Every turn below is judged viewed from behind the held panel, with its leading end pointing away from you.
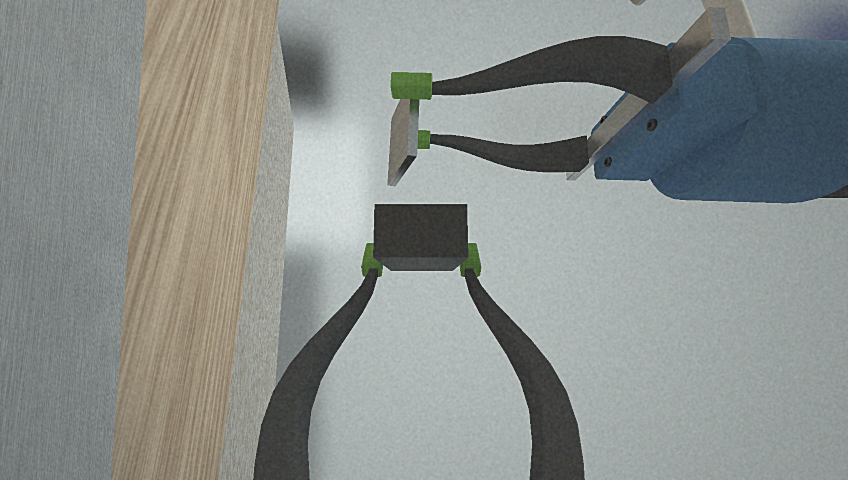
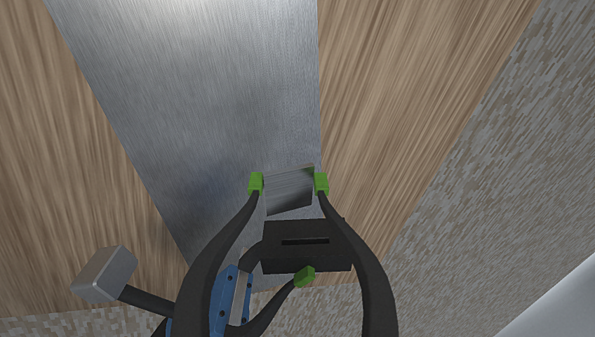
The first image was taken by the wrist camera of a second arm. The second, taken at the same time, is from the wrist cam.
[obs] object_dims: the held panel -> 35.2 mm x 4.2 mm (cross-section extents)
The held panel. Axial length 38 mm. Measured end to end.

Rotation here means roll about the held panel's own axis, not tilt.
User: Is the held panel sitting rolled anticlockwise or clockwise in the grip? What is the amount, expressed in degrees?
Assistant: anticlockwise, 19.3°
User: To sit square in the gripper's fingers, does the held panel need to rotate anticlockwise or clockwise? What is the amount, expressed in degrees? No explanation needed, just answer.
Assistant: clockwise, 19.3°
